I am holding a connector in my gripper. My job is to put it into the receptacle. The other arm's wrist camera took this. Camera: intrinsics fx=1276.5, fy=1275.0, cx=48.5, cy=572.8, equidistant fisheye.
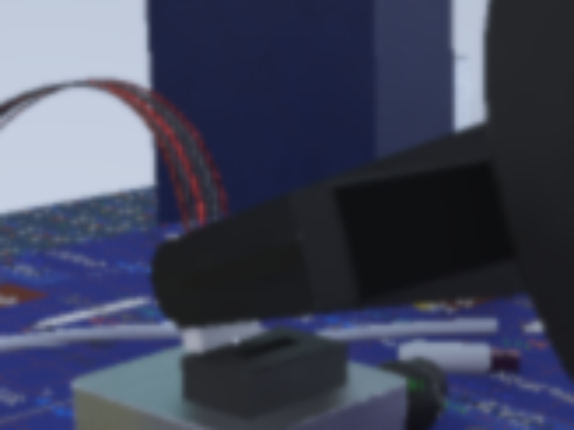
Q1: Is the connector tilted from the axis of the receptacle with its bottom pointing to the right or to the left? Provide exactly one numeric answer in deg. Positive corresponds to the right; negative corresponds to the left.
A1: 5.8
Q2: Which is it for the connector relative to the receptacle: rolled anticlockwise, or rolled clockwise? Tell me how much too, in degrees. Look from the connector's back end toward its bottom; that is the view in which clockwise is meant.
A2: 1.0 deg clockwise
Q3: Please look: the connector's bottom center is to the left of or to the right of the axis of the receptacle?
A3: left
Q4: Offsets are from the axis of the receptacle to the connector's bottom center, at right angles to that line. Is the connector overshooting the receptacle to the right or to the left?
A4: left
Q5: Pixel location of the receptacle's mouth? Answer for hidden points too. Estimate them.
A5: [265, 347]
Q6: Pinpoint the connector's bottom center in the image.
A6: [223, 343]
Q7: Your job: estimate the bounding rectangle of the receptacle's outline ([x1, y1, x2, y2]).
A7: [227, 336, 302, 359]
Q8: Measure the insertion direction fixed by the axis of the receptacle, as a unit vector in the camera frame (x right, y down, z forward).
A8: [0.07, 0.89, 0.45]
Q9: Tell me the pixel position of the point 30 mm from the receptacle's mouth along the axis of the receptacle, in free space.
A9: [262, 186]
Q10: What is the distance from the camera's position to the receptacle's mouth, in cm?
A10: 23.6 cm
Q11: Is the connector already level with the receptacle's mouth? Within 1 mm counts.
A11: yes
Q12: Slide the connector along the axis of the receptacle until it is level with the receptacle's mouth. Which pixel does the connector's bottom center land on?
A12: [223, 345]
